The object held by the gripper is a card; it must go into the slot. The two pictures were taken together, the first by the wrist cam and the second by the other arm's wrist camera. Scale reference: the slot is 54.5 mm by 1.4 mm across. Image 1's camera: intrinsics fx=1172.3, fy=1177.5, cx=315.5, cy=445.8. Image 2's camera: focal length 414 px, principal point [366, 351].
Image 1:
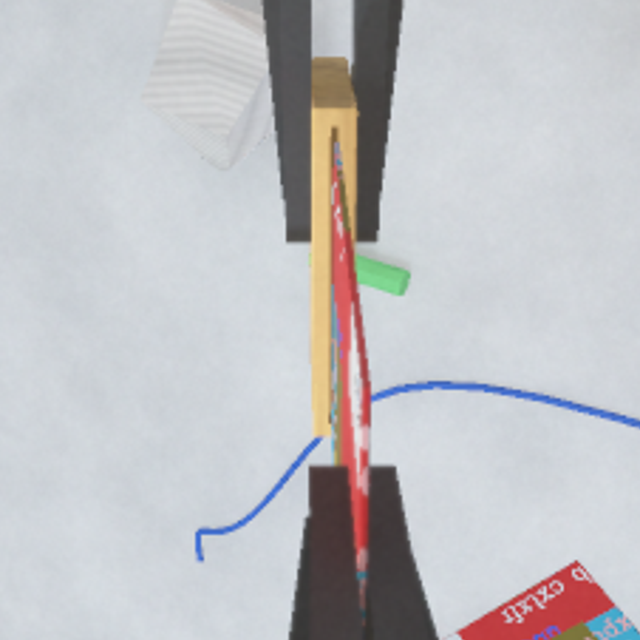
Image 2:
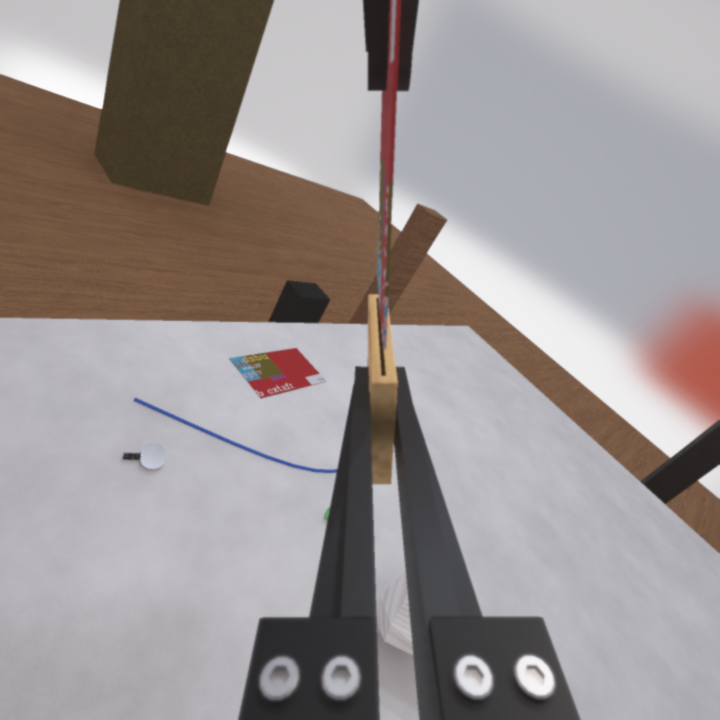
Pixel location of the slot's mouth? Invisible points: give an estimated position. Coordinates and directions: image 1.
[333, 285]
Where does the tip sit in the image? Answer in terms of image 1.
[335, 303]
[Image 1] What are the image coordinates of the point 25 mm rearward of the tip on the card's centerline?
[340, 368]
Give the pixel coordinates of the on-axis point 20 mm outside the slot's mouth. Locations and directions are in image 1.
[337, 332]
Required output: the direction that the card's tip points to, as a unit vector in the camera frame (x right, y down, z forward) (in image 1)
[-0.02, -0.49, 0.87]
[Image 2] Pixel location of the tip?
[380, 307]
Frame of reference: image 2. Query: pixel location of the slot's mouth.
[380, 330]
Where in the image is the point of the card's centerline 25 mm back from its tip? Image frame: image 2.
[383, 229]
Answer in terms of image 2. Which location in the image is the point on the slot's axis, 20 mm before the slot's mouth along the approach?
[381, 272]
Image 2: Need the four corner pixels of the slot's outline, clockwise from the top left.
[375, 298], [379, 298], [385, 374], [381, 374]
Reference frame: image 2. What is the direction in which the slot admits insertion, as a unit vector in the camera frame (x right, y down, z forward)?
[-0.01, 0.86, 0.51]
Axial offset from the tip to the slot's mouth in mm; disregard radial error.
8.2 mm
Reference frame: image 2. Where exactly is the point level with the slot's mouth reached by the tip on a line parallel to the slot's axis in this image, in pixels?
[380, 330]
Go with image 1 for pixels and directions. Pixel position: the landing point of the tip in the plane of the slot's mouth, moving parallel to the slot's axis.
[333, 285]
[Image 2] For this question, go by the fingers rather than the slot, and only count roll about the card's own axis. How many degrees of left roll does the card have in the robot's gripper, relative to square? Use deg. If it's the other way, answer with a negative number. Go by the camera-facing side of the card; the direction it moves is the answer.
0
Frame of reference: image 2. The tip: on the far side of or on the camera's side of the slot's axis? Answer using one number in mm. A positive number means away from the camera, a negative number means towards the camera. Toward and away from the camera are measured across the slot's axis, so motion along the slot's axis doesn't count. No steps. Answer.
0.0
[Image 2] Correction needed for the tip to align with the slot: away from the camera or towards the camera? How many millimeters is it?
0.0 mm
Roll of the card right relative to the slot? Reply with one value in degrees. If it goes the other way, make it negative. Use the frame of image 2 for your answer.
0
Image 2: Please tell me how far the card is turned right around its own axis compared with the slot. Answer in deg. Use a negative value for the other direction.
0
